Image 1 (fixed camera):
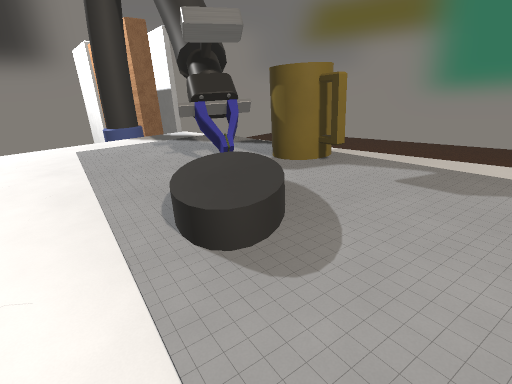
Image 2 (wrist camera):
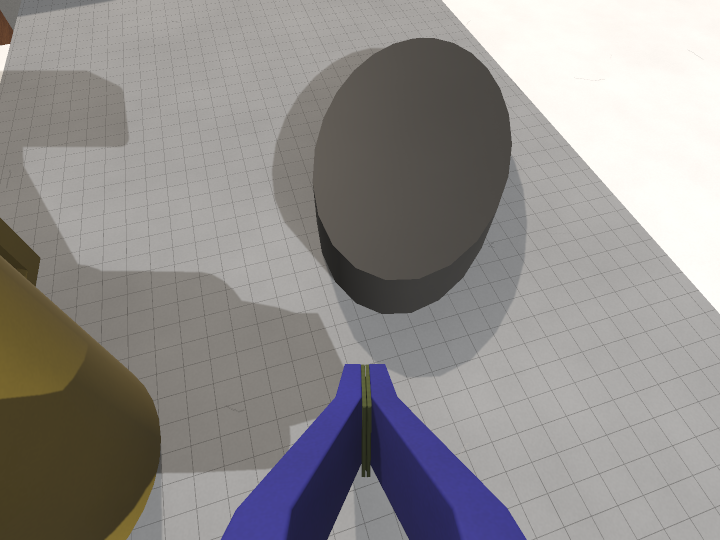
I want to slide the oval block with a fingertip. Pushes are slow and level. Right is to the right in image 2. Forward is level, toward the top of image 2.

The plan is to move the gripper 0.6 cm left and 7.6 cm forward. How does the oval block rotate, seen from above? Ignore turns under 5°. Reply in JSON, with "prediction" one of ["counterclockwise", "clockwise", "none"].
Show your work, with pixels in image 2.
The push goes from (364, 396) to (348, 205).
In image 2, it goes mostly up.
The center of mass is at (412, 152). Projected to the push's height, it's at (413, 145).
The push's line passes left of the center of mass.
Pushing up, left of the center of mass, turns it clockwise.
Answer: {"prediction": "clockwise"}

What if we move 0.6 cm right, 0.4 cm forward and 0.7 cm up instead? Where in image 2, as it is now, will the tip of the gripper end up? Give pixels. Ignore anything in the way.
(386, 375)
